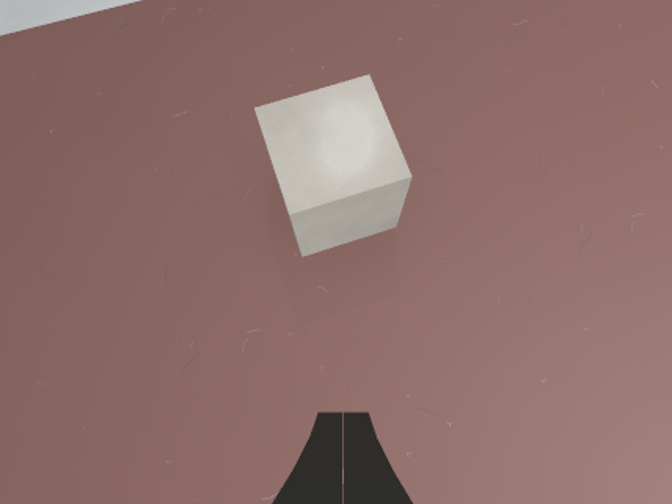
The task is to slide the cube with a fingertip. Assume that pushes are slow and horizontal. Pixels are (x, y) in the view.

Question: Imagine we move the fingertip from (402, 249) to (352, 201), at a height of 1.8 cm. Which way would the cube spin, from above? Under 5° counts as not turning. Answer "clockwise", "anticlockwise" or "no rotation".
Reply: no rotation
